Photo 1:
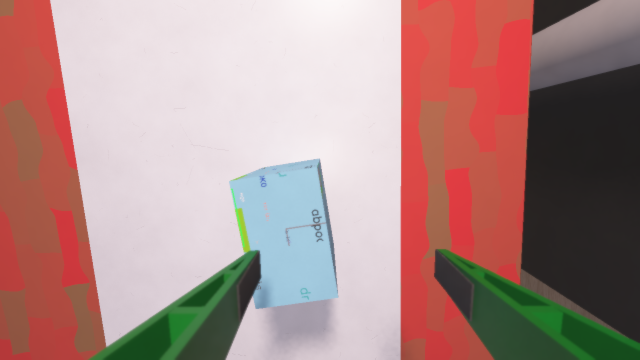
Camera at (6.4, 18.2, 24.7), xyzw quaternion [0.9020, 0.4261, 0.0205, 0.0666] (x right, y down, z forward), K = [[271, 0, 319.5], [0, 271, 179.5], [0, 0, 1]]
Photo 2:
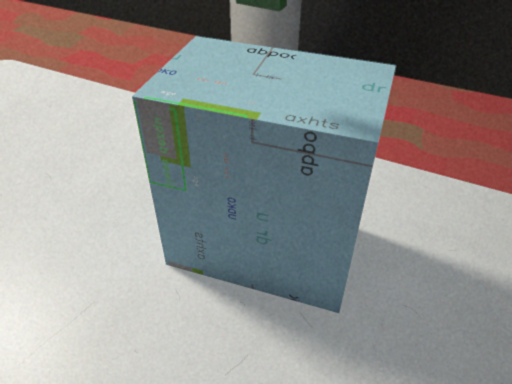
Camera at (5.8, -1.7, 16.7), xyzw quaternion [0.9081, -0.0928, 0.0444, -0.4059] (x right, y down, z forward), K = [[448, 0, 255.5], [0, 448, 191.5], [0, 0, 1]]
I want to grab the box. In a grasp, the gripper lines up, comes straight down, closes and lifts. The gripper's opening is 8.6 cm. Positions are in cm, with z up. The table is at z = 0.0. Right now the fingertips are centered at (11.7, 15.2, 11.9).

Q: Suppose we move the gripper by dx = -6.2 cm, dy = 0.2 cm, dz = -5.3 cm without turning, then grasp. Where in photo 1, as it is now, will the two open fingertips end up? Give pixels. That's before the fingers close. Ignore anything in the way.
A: (221, 159) and (349, 157)

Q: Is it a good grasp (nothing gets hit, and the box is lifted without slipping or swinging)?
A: No
